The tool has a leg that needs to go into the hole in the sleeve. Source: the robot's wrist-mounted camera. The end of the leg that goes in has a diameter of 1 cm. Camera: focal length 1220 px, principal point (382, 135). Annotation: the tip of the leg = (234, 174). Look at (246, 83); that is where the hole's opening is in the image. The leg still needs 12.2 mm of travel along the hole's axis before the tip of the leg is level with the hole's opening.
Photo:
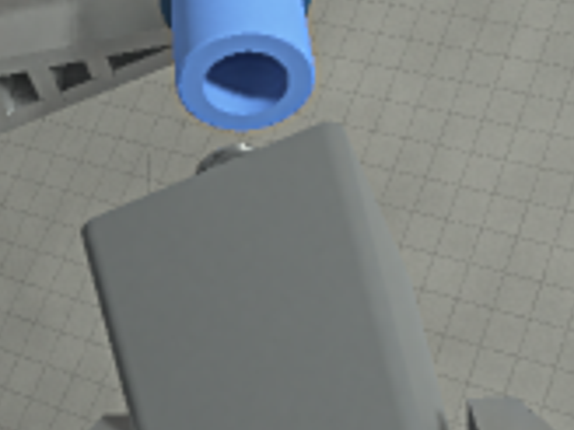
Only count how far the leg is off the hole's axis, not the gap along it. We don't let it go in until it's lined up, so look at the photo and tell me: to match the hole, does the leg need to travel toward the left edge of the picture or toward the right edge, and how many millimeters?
Toward the right edge, 2.7 mm

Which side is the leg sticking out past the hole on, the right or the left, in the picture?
left

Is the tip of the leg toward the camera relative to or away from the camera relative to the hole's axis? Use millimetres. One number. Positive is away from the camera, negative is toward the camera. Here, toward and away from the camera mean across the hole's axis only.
3.1

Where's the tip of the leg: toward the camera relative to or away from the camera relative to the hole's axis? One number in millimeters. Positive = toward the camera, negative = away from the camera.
-3.1

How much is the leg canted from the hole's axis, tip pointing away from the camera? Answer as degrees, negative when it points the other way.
7

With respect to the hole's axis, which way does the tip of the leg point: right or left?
left
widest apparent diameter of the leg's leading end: 80 px
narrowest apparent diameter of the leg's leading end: 60 px
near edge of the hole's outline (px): (243, 51)
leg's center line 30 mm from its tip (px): (283, 360)
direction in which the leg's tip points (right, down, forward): [-0.26, -0.61, 0.75]
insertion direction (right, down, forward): [-0.16, -0.71, 0.68]
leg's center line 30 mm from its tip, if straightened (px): (256, 387)
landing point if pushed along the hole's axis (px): (226, 103)
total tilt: 9 deg
